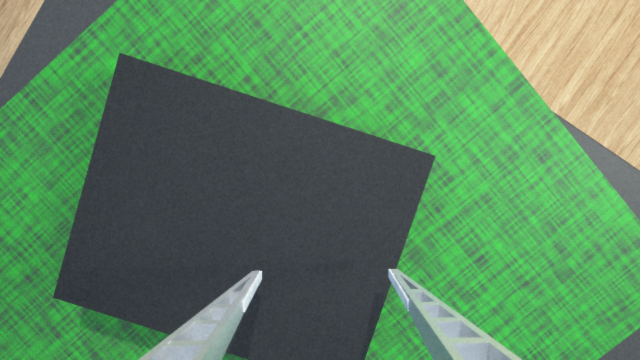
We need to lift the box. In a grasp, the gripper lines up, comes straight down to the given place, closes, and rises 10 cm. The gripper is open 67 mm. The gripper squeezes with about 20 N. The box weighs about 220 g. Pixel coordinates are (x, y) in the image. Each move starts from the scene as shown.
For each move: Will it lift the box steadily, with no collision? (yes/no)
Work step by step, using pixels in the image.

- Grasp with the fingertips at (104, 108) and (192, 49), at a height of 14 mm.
Way in: clear.
The fingers overlap it by 16 mm from their tips.
They meet a corner or a slope.
That's too steep for friction to hold.
Answer: no

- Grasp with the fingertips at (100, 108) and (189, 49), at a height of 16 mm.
Way in: clear.
The fingers overlap it by 15 mm from their tips.
They meet a corner or a slope.
That's too steep for friction to hold.
Answer: no
